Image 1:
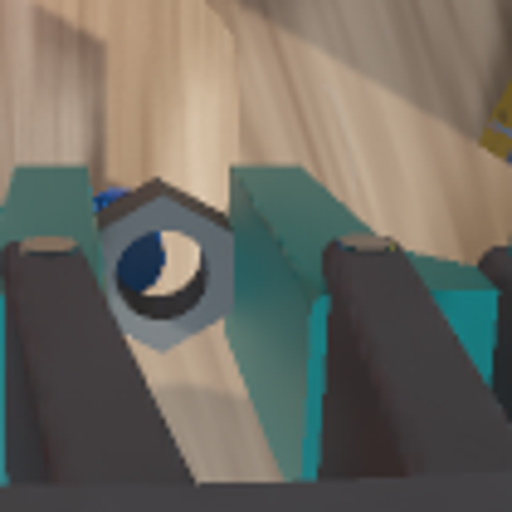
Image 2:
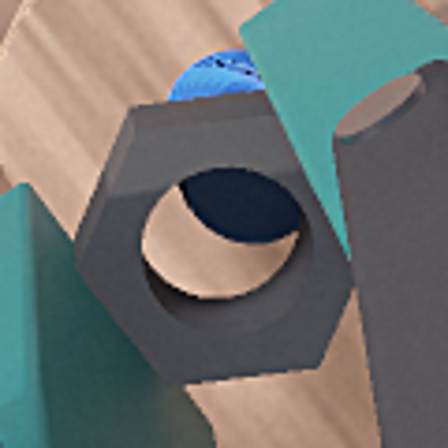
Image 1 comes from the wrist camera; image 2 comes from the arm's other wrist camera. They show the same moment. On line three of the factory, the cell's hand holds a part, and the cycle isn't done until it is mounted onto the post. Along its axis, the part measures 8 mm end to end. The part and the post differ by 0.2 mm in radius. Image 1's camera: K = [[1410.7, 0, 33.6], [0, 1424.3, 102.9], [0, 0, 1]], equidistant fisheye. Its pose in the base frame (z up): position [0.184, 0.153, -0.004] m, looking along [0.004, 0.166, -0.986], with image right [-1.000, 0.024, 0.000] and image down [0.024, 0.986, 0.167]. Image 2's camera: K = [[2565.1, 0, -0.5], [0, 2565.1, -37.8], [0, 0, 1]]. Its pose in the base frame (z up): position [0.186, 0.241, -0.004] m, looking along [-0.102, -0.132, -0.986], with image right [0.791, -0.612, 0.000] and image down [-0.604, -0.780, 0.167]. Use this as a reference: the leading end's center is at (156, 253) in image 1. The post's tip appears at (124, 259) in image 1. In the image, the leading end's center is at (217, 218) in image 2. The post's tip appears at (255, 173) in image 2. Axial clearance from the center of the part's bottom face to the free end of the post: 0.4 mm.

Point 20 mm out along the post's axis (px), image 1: (136, 312)
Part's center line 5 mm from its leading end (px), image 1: (159, 266)
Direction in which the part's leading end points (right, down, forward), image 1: [0.01, -0.19, 0.98]
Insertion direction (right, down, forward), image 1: [0.00, -0.17, 0.99]
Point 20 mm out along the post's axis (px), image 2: (290, 261)
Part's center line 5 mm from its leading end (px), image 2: (223, 237)
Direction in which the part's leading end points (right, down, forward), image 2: [0.01, -0.14, 0.99]
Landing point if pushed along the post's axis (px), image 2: (216, 216)
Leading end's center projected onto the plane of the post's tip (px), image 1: (156, 252)

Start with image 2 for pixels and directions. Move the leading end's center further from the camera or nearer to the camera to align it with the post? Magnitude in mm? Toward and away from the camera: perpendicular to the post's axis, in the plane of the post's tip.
Nearer, 1.9 mm

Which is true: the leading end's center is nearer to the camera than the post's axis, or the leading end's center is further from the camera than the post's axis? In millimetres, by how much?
Further, 1.9 mm

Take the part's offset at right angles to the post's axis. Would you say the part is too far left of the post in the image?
Yes

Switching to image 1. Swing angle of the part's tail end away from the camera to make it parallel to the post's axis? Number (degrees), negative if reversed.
-1
